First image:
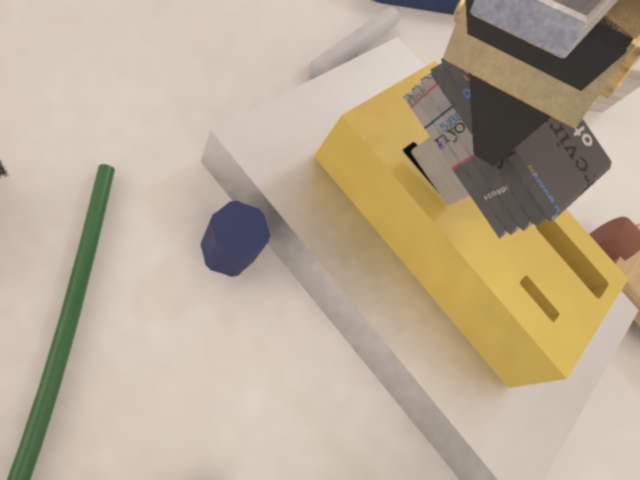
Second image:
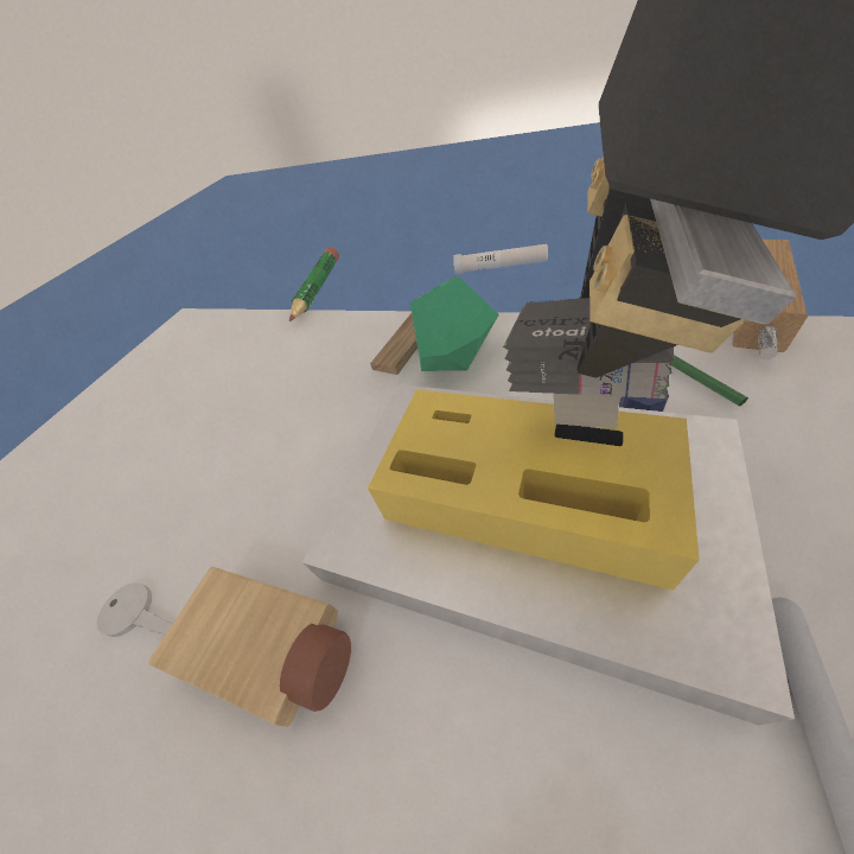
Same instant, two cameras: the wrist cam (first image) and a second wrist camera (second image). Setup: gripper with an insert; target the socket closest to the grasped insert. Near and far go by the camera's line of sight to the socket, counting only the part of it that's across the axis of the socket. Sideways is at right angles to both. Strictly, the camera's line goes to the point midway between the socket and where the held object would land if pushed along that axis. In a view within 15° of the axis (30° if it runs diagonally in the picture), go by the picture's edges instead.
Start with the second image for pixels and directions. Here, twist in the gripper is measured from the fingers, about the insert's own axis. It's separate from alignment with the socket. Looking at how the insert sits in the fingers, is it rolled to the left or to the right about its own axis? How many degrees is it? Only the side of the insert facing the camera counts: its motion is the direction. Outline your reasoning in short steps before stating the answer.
Across its leading end, its midline runs from (557, 419) to (615, 424)
Square in the fingers, that would run from (557, 422) to (615, 421)
So it's rolled about 7° to the left
Final answer: Left, 7°

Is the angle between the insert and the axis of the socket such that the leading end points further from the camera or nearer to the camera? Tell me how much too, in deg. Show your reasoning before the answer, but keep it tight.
If it were straight, the insert would be seen about 42° from end-on
It's seen about 49° from end-on
Its back end leans 49 - 42 = 7° further from the camera, so its leading end points nearer to the camera
Final answer: Nearer, 7°

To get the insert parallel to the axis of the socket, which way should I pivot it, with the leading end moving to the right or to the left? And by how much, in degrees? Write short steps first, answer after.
Leading end at (585, 422)
30 mm back along its center line: (586, 359)
If it were straight, that would be at (596, 365)
The difference has a component of 10.5 px to the left
At about 3.04 px/mm, that's 10.5 / 3.04 = 3.5 mm
Its back end leans asin(3.5 / 30) = 7° that way, so its leading end points to the right
Final answer: Left, 7°

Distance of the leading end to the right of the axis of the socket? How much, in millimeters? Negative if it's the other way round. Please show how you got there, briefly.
Leading end at (585, 422), socket at (588, 434)
Gap along the axis ≈ 3.4 mm
Pushed straight in, it lands at (584, 427)
Its miss has a component of 4.9 px to the left
Scale that way ≈ 2.63 px/mm
Offset = 4.9 / 2.63 = 1.9 mm
Final answer: -1.9

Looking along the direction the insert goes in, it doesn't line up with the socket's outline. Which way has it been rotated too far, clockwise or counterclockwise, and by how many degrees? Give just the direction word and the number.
clockwise 3
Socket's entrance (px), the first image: (430, 172)
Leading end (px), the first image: (434, 175)
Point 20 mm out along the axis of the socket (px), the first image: (465, 141)
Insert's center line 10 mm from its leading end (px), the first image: (451, 164)
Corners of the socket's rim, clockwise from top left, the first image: (401, 149), (414, 140), (460, 194), (448, 204)
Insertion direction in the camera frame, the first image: [-0.36, 0.38, 0.85]
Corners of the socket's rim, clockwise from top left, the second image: (556, 423), (623, 431), (622, 446), (553, 437)
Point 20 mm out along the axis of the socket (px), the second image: (595, 399)
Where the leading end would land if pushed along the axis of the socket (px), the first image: (428, 180)

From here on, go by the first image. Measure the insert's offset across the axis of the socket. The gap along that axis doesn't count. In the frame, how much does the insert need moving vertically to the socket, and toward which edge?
1.6 mm, toward the top edge

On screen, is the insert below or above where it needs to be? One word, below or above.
below
